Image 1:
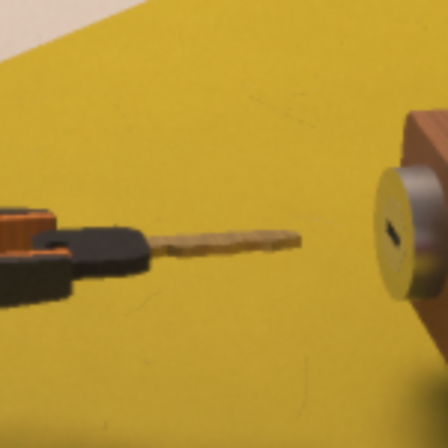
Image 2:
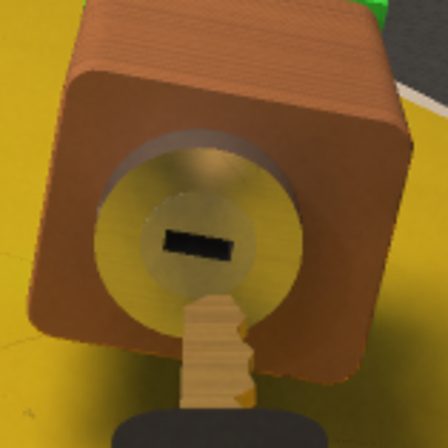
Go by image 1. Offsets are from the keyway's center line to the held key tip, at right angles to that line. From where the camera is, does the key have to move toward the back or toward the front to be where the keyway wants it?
back

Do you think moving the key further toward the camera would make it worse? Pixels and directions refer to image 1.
Yes
